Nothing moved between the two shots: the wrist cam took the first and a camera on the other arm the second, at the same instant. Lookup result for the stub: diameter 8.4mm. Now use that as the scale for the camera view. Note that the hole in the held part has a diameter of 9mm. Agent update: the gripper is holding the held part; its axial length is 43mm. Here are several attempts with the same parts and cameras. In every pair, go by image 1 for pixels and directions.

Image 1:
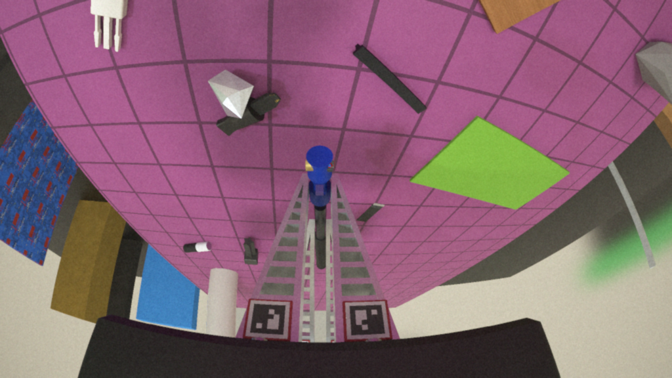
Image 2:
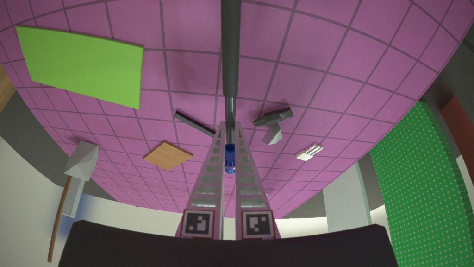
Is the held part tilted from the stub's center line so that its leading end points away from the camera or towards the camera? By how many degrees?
0.0 degrees

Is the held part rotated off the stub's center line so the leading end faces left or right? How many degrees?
0.0 degrees
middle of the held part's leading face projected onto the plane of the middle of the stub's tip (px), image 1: [320, 205]
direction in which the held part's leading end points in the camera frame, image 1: [-0.04, 0.49, 0.87]

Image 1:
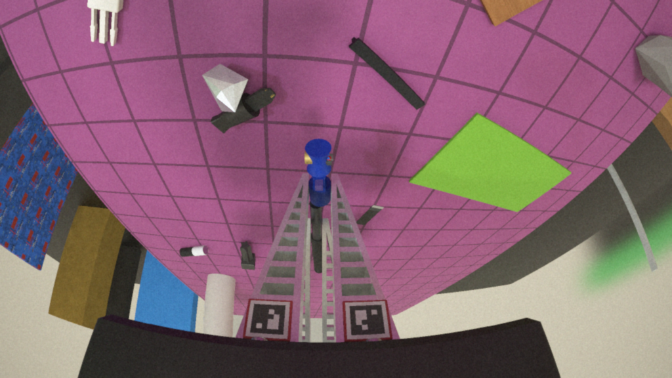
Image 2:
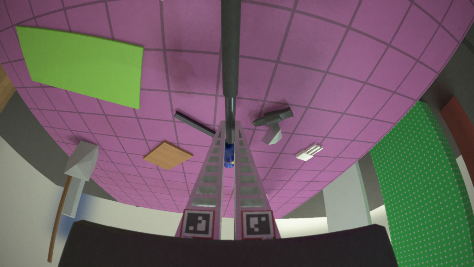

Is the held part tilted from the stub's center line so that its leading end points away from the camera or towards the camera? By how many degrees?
6.2 degrees towards

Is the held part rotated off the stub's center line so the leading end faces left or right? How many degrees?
1.0 degrees right
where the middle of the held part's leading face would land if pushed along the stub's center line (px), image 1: [320, 202]
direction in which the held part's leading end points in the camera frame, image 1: [-0.02, 0.60, 0.80]

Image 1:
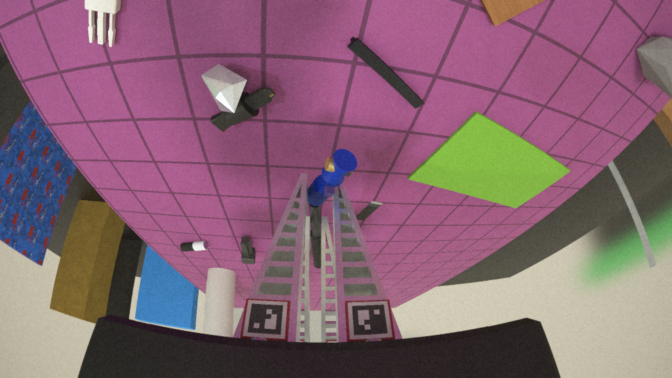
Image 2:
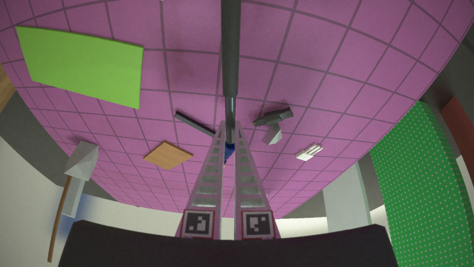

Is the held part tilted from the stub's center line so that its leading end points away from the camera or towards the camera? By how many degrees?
2.1 degrees away

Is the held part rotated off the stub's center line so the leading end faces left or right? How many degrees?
21.5 degrees left
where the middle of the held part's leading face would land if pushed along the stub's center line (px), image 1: [315, 201]
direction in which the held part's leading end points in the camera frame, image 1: [-0.41, 0.44, 0.80]

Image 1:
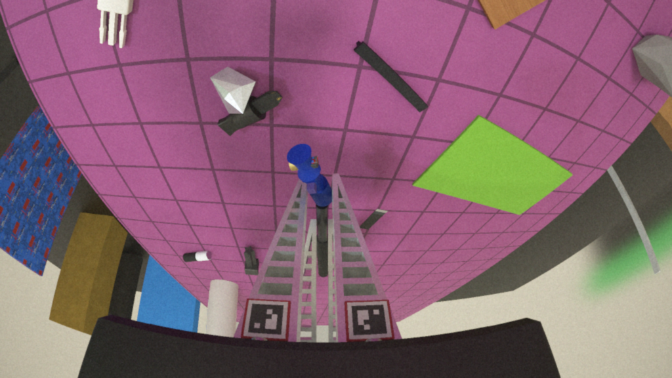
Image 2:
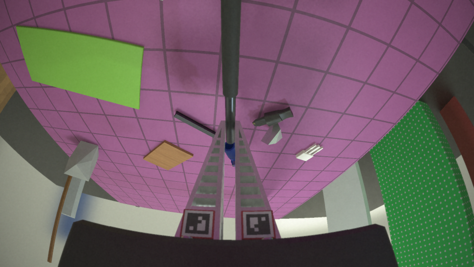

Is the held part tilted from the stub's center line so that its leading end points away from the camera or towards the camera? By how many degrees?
0.6 degrees towards

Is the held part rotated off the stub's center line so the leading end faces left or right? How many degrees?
16.9 degrees right
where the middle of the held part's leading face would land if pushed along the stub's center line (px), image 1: [324, 203]
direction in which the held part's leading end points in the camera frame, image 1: [0.26, 0.52, 0.81]

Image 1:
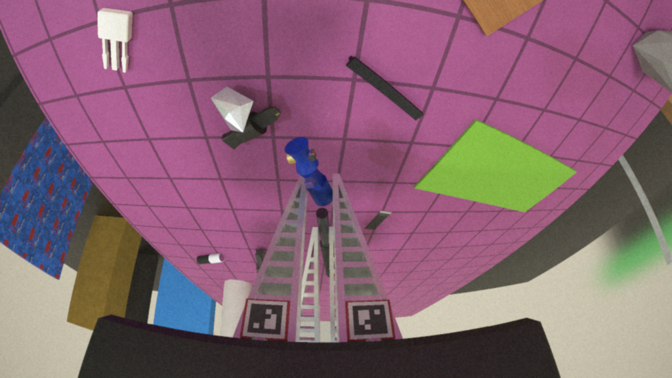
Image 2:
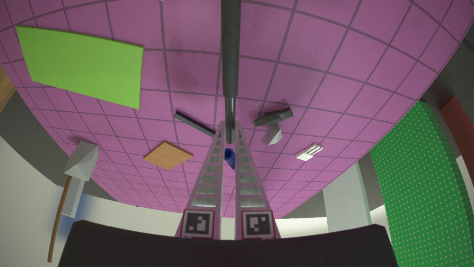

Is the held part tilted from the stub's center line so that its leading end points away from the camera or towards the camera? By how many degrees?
13.0 degrees towards

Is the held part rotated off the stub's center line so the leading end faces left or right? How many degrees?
15.0 degrees right
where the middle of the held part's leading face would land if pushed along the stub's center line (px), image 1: [326, 213]
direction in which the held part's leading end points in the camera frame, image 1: [0.31, 0.64, 0.70]

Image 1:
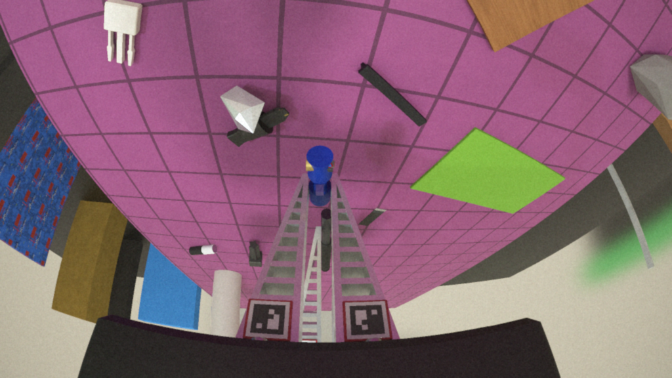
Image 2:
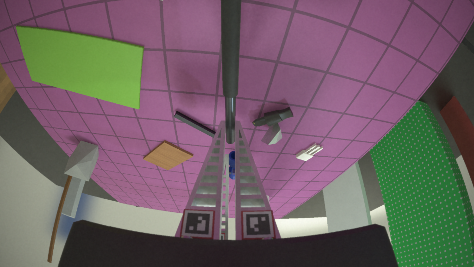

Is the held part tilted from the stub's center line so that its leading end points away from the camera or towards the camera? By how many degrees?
0.0 degrees

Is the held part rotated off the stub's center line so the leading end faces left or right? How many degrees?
0.2 degrees left
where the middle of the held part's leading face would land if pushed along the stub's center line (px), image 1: [320, 214]
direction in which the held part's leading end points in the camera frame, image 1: [-0.05, 0.49, 0.87]
